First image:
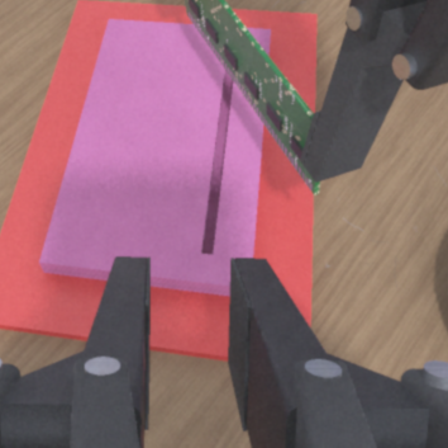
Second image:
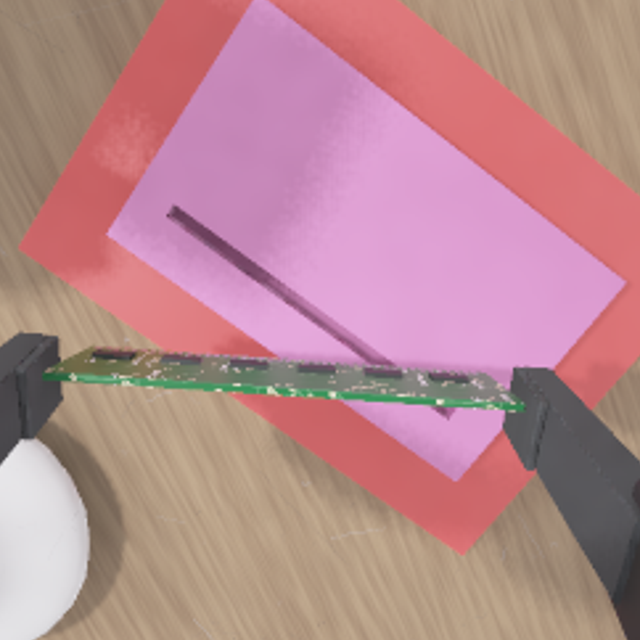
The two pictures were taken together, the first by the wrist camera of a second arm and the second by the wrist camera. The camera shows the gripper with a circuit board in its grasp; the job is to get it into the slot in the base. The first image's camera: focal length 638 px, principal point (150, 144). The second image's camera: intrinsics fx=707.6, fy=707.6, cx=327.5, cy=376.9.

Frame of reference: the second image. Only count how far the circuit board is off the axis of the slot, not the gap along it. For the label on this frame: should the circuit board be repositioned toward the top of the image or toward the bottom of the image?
Top

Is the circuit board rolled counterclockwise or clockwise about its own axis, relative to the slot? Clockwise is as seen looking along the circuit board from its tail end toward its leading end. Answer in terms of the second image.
counterclockwise

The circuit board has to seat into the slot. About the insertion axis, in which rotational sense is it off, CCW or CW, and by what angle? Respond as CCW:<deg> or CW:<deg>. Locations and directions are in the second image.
CCW:32

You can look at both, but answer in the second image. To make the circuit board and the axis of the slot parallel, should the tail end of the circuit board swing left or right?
left

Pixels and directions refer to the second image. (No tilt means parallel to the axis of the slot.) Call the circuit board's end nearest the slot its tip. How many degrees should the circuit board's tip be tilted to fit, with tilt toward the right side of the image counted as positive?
4°

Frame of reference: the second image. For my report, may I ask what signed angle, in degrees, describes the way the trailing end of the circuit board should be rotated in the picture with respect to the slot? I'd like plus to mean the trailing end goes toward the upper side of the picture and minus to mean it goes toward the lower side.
-4°
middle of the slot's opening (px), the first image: (221, 140)
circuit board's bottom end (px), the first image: (244, 93)
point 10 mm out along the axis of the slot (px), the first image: (221, 123)
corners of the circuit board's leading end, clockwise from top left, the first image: (189, 18), (193, 17), (315, 188), (310, 190)
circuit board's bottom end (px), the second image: (290, 362)
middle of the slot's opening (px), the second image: (315, 315)
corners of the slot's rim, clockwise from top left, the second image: (174, 204), (456, 408), (447, 419), (165, 216)
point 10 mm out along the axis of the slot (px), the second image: (313, 323)
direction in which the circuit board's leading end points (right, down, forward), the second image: [-0.03, -0.20, 0.98]
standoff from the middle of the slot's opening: 27.7 mm
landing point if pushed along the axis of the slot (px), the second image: (299, 336)
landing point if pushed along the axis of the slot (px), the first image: (240, 142)
